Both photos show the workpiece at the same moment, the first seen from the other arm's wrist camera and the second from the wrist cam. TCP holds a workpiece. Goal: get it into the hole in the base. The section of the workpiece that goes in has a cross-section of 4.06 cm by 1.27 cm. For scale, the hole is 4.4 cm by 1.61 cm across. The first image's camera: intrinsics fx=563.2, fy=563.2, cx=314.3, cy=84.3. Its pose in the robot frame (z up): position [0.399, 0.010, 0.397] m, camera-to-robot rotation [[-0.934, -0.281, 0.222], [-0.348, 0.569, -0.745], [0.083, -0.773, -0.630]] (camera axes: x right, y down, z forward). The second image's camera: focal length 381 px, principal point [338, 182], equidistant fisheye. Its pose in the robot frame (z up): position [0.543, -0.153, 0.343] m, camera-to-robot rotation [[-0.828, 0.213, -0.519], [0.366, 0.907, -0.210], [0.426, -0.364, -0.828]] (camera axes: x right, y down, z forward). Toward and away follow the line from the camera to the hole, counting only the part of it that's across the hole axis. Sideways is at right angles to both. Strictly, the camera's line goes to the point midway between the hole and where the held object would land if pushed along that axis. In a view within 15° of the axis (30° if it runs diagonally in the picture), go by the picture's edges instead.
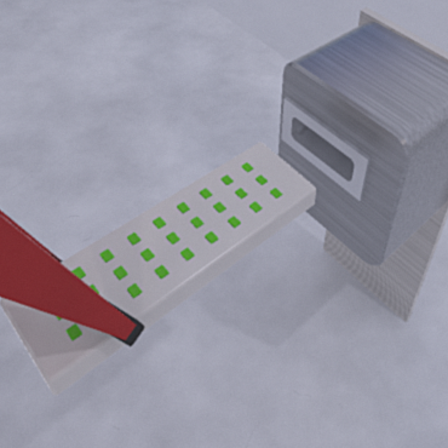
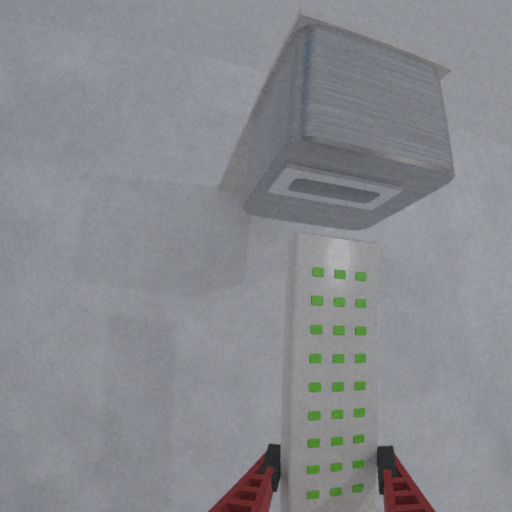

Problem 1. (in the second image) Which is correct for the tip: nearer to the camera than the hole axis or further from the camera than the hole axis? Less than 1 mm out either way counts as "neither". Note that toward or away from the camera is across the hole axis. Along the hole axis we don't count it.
neither

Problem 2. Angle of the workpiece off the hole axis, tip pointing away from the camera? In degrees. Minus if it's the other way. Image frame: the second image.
0.0

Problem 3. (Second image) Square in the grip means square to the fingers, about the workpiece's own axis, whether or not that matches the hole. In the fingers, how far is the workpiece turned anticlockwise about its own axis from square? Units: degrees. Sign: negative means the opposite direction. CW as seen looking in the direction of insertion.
-28.1

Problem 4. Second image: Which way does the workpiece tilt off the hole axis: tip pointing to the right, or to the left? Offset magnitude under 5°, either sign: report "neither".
neither
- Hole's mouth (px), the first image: [321, 148]
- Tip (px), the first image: [287, 171]
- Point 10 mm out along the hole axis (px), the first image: [307, 158]
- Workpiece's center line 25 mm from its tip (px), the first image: [248, 198]
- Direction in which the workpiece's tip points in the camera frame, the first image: [0.71, -0.40, 0.58]
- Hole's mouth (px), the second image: [334, 191]
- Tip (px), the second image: [334, 239]
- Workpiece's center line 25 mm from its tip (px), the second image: [333, 294]
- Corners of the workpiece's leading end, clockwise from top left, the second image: [290, 236], [298, 230], [376, 242], [365, 247]
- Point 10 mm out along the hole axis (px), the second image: [334, 211]
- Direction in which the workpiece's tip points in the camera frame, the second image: [0.02, -0.91, 0.40]
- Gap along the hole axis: 23.6 mm
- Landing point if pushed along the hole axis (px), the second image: [334, 191]
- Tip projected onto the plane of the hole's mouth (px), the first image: [321, 148]

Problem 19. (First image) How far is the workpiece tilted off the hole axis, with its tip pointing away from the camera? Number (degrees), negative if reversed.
-0.7

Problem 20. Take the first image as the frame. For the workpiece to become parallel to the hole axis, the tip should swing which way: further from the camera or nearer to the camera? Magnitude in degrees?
0.7° further
